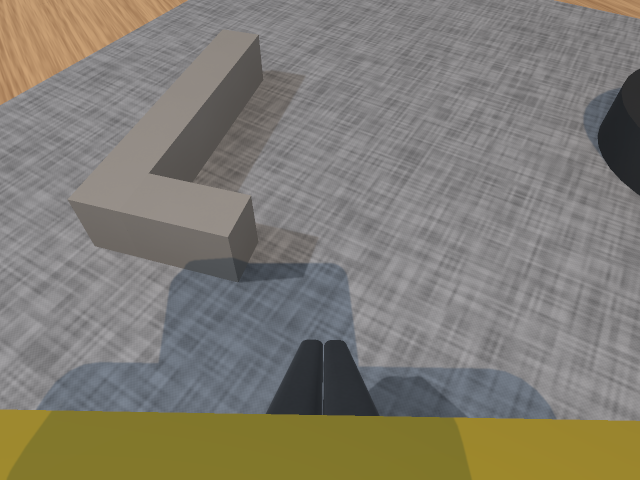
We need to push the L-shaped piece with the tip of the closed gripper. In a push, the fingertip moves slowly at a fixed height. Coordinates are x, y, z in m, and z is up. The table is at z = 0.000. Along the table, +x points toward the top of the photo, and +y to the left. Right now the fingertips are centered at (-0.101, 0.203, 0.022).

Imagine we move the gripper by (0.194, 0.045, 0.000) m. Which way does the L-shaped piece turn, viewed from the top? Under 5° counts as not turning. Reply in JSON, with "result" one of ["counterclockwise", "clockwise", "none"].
{"result": "counterclockwise"}

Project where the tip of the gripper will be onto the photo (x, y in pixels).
(239, 31)

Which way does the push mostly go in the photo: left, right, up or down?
up

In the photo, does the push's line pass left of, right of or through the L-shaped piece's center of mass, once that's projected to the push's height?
Right of it

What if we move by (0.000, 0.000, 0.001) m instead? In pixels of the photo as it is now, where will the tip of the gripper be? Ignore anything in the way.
(323, 362)
